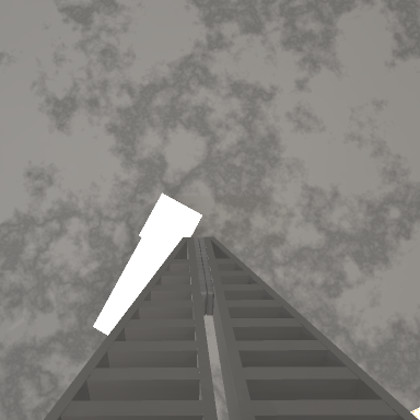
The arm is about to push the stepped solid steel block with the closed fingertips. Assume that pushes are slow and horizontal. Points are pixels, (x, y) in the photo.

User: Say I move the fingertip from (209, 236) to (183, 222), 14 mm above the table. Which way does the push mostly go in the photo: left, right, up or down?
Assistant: left

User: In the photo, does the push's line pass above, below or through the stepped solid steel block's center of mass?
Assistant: Above it

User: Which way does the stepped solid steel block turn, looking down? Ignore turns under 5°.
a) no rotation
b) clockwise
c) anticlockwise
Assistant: c
